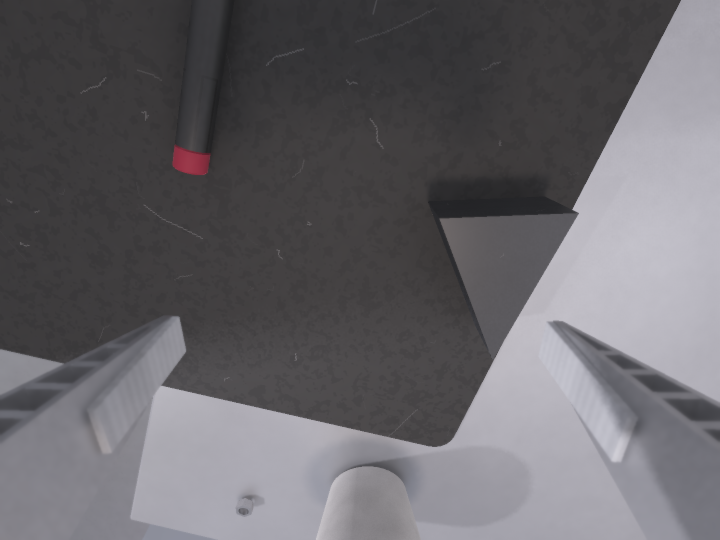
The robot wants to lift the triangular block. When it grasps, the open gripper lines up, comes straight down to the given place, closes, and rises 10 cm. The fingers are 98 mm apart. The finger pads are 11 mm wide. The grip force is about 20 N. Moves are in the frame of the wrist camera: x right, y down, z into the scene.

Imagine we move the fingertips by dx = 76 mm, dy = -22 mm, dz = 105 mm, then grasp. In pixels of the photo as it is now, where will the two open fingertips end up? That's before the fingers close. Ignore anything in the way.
[410, 260] and [588, 263]

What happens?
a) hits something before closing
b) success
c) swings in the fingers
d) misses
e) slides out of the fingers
b

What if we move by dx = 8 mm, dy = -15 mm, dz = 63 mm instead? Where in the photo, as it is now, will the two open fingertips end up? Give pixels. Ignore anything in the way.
[268, 276] and [490, 279]

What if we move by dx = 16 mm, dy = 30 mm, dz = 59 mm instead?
[283, 379] and [511, 382]

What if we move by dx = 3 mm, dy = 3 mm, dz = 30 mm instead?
[230, 329] and [508, 333]

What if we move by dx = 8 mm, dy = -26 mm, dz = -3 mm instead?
[208, 238] and [575, 243]

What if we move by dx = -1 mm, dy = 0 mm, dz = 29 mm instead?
[219, 319] and [498, 323]

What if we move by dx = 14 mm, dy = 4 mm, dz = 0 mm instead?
[234, 349] and [592, 354]

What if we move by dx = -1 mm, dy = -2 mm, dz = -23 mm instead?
[126, 344] and [586, 351]

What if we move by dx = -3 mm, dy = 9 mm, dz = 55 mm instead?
[237, 332] and [470, 335]
